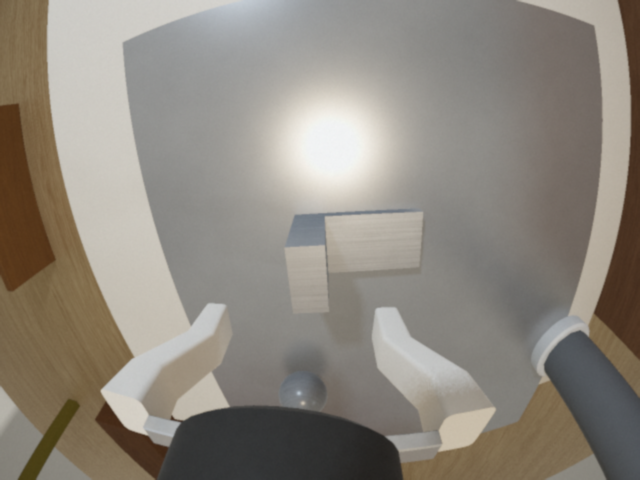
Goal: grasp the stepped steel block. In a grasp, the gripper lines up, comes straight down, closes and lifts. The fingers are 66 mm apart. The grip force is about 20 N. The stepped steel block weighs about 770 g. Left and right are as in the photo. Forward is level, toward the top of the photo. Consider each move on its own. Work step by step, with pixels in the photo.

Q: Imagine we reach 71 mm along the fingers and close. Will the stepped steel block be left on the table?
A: Open fingertips: (259, 255) and (358, 256)
Their height above the table: 39 mm
Way in: clear.
The fingers overlap it by 22 mm from their tips.
Width at the pads: 23 mm
Once gripped, the pads press on it head-on.
Weight: about 770 g
Center of mass: (332, 252), 17 mm horizontally from the middle of where it's gripped
The pads can hold that.
Answer: No.

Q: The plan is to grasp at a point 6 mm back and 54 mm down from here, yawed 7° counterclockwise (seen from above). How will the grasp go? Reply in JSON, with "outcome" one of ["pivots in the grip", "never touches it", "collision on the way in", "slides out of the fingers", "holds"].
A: Open fingertips: (255, 280) and (360, 271)
Their height above the table: 56 mm
Way in: clear.
The fingers overlap it by 5 mm from their tips.
Width at the pads: 23 mm
Once gripped, the pads press on it head-on.
Weight: about 770 g
Center of mass: (332, 252), 15 mm horizontally from the middle of where it's gripped
The pads can hold that.
Answer: {"outcome": "holds"}
